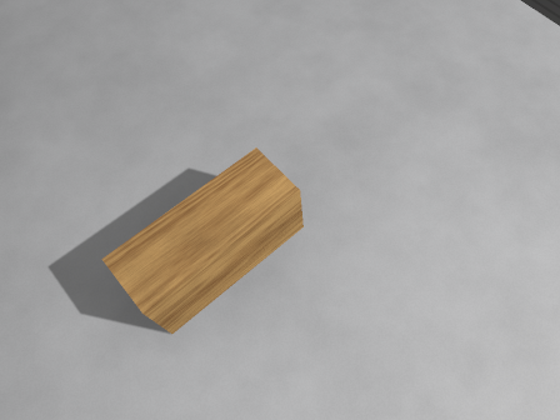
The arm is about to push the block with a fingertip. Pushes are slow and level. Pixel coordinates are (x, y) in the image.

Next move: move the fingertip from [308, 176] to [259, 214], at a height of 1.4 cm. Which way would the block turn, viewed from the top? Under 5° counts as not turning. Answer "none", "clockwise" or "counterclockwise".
none
